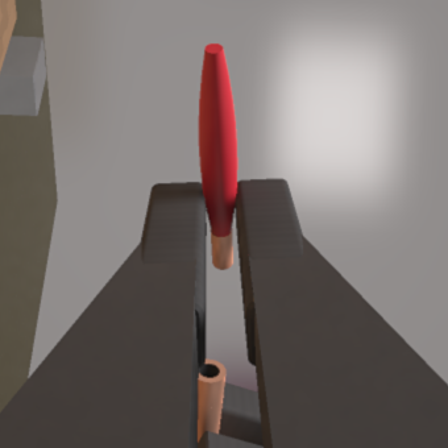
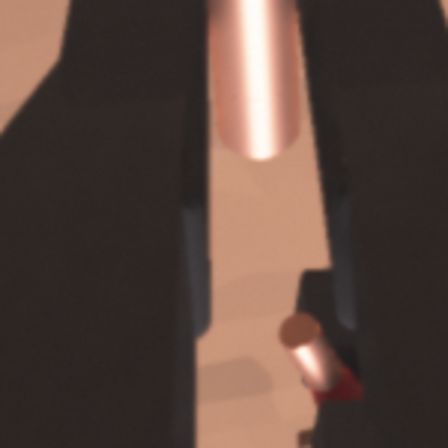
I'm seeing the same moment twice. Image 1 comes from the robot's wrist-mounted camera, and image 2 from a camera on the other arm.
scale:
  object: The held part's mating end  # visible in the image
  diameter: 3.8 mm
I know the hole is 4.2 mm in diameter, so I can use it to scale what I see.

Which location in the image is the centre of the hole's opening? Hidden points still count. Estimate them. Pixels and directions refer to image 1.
(209, 370)
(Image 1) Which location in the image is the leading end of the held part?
(222, 262)
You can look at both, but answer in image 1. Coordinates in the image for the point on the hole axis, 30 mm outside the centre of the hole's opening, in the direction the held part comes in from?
(223, 241)
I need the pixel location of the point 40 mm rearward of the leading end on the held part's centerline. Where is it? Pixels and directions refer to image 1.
(215, 80)
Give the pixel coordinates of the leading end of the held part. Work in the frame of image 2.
(297, 331)
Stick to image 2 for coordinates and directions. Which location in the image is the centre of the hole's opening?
(259, 126)
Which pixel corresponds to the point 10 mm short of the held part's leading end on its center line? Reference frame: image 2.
(327, 379)
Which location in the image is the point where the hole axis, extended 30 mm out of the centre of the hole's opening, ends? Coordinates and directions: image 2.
(272, 351)
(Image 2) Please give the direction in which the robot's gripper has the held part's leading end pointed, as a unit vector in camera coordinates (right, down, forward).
[-0.31, -0.65, -0.69]
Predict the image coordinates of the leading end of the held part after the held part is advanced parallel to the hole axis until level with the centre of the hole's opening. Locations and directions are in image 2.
(288, 124)
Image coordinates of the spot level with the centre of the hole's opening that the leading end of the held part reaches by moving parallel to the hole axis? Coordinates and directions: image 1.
(209, 379)
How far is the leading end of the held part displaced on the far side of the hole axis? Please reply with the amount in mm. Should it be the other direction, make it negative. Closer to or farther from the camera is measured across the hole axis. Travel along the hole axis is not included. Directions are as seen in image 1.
-2.4
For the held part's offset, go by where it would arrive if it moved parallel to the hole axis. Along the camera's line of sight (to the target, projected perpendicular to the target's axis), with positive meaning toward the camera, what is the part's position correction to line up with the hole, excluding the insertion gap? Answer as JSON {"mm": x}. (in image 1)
{"mm": -2.4}
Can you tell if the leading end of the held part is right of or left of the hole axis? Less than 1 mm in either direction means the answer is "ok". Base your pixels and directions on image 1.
ok
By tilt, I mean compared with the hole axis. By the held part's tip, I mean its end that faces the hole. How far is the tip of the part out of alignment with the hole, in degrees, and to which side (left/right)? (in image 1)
6 degrees, right
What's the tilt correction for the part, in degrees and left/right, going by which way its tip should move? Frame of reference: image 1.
6° left
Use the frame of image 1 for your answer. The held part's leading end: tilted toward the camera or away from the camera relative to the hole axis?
away
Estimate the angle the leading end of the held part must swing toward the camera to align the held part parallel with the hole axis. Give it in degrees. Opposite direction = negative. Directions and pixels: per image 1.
+17
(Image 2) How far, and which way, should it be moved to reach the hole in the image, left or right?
2.4 mm left
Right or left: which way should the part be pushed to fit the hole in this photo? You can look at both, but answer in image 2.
It should be pushed to the left.
